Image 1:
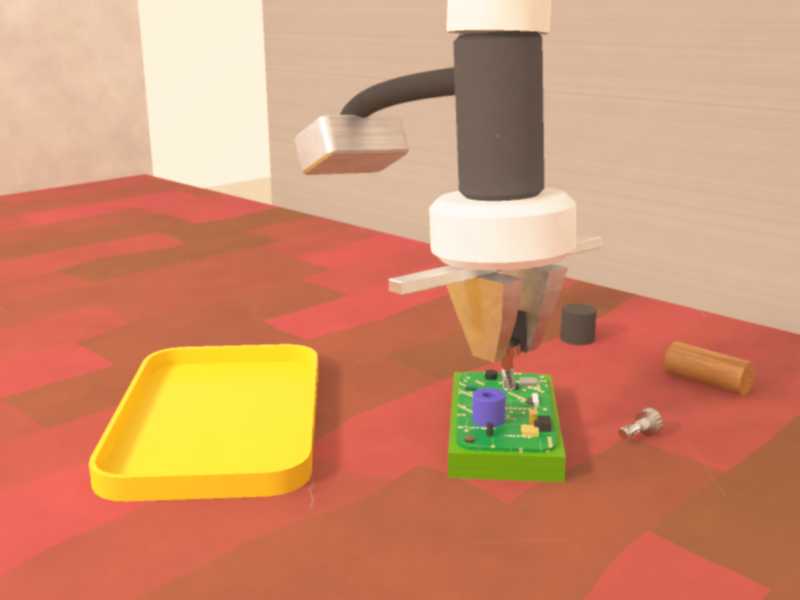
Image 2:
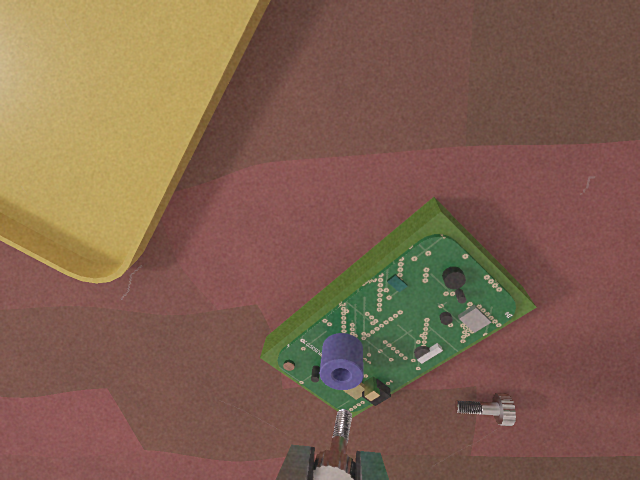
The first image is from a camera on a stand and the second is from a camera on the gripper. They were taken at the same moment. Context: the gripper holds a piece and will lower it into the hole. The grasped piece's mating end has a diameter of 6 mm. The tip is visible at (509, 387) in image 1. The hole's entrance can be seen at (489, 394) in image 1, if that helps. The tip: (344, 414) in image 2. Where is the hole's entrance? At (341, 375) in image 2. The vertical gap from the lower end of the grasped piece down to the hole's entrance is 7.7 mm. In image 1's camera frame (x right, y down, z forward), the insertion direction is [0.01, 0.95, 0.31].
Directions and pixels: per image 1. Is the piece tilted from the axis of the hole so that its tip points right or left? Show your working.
Tip at (509, 387)
10 mm back along its center line: (507, 369)
If it were straight, that would be at (509, 369)
The difference has a component of 2.0 px left
At about 2.0 px/mm, that's 2.0 / 2.0 = 1.0 mm
Its tail end leans asin(1.0 / 10) = 6° that way, so its tip points right
Answer: Right

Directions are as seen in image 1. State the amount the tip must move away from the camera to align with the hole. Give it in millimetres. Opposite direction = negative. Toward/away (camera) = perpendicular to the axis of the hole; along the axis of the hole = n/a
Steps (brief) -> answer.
Image 1: tip at (509, 387), hole at (489, 394)
Image 2: tip at (344, 414), hole at (341, 375)
Let g be the gap along the axis, d the offset away from image 1's camera, and s the offset to the right in image 1
s ≈ 10.0 mm
In image 1 it looks 3.9 mm out along the axis: 0.91 g + 0.41 d = 3.9
In image 2 it looks 13.9 mm out along the axis: 0.75 g - 0.48 d + 0.46 s = 13.9
Solving: g = 7.6 mm, d = -7.4 mm
Answer: 7.4

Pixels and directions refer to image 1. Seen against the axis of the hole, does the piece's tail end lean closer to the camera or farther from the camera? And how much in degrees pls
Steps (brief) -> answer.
If it were straight, the piece would be seen about 66° from end-on
It's seen about 62° from end-on
Its tail end leans 66 - 62 = 4° closer to the camera, so its tip points farther from the camera
Answer: 4° closer

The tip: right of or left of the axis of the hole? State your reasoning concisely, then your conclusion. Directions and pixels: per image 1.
Tip at (509, 387), hole at (489, 394)
Gap along the axis ≈ 7.7 mm
Pushed straight in, it lands at (508, 401)
Its miss has a component of 19.6 px right
Scale that way ≈ 1.96 px/mm
Offset = 19.6 / 1.96 = 10.0 mm
Answer: Right

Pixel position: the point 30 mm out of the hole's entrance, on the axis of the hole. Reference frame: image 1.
(490, 340)

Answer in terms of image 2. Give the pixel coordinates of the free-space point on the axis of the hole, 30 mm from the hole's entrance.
(337, 450)

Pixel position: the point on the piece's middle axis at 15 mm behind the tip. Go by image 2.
(338, 450)

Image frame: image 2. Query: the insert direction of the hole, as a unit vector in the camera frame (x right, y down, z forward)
[0.09, -0.48, 0.87]

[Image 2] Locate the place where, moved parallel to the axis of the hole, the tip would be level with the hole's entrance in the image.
(345, 397)
